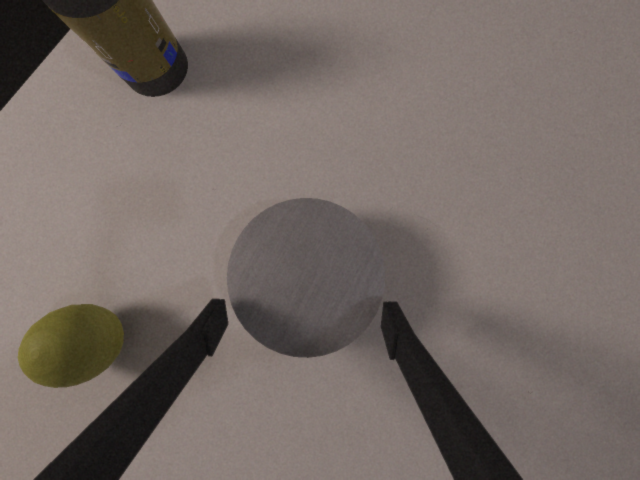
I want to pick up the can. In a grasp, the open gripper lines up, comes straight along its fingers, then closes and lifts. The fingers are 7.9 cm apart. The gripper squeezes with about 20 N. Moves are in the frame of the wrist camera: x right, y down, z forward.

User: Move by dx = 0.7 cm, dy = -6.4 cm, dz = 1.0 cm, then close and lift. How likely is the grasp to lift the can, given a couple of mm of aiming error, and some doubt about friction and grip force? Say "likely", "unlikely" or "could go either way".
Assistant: unlikely

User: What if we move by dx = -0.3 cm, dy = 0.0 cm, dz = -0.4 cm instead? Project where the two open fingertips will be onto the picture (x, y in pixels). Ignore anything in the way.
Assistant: [219, 313] and [378, 316]

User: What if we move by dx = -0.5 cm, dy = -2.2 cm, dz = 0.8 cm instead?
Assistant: [222, 266] and [369, 268]
